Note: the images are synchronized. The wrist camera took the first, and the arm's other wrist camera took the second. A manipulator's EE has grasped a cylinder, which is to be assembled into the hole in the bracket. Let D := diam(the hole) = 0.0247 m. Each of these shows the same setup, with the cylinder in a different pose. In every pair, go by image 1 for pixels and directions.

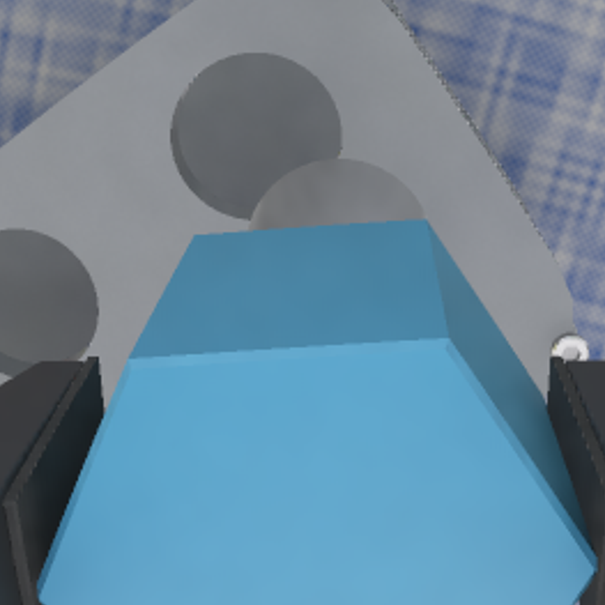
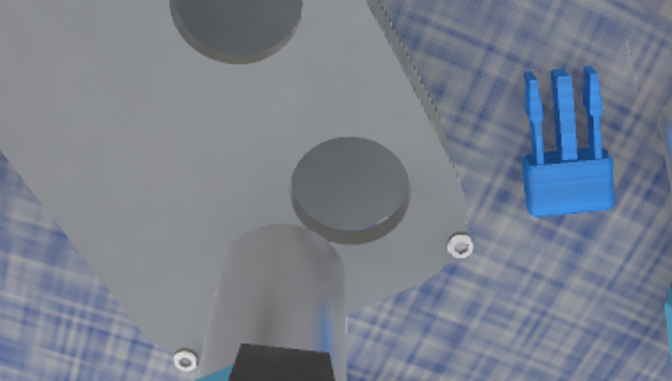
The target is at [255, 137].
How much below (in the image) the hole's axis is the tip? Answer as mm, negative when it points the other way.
12

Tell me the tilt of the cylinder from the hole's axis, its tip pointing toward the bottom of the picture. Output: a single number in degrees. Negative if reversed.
0

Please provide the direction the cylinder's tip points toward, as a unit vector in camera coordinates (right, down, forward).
[0.00, -0.42, 0.91]

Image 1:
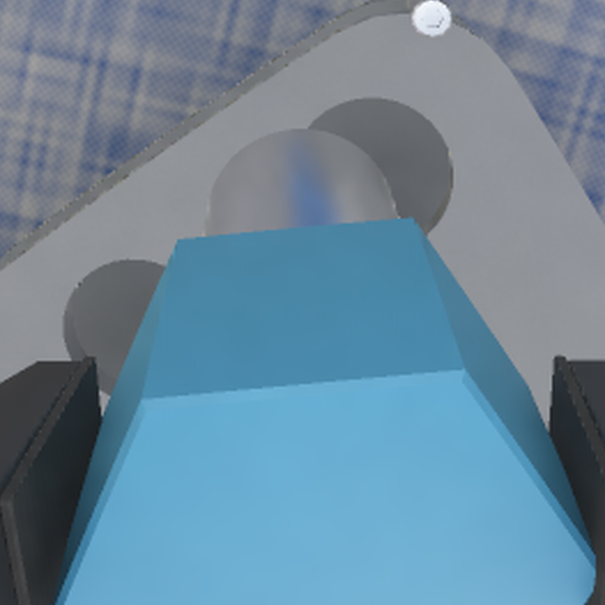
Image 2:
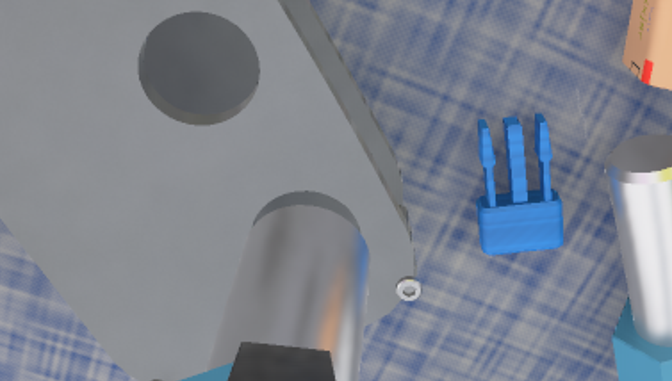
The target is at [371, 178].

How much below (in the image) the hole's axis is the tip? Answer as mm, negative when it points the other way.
0

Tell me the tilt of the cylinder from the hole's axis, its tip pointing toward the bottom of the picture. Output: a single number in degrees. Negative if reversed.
-4

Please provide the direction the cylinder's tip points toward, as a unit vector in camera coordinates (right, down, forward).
[-0.08, -0.49, 0.87]

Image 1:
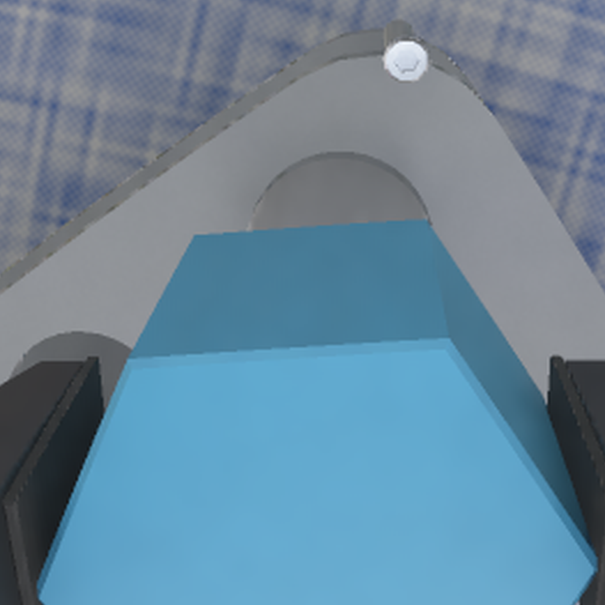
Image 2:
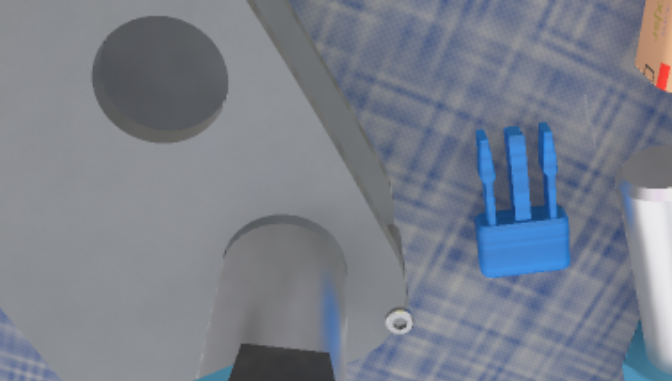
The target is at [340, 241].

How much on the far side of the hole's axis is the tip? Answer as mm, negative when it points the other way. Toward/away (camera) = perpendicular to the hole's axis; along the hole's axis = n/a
0

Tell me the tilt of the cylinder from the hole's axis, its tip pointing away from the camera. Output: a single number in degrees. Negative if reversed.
0

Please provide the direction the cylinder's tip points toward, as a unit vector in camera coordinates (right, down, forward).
[0.00, -0.42, 0.91]
